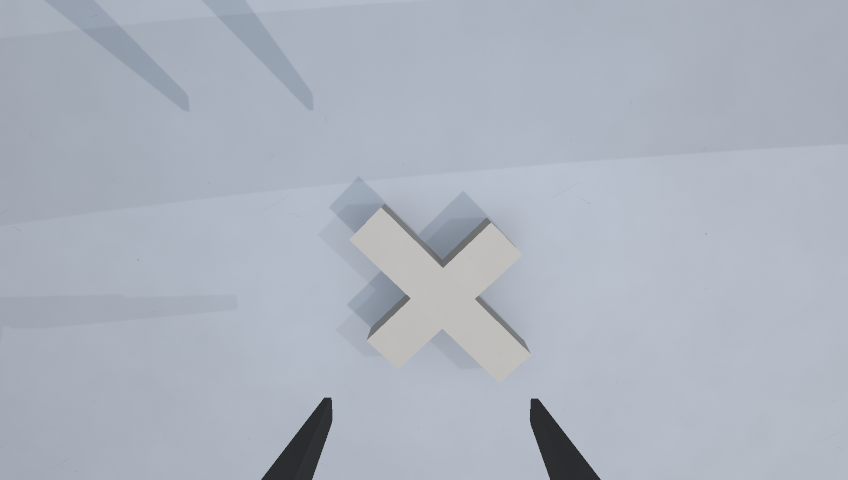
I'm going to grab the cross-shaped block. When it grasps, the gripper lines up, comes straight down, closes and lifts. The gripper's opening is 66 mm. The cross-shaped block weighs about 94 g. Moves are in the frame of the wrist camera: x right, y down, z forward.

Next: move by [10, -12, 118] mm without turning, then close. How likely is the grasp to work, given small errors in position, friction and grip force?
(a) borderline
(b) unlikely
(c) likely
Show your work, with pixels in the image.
Open fingertips: [390, 310] and [496, 311]
Their height above the table: 9 mm
Way in: a finger hits the cross-shaped block at [388, 323].
Answer: b

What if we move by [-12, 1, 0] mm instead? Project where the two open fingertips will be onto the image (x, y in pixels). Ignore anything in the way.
[295, 409] and [493, 410]

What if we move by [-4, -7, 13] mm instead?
[329, 373] and [509, 374]
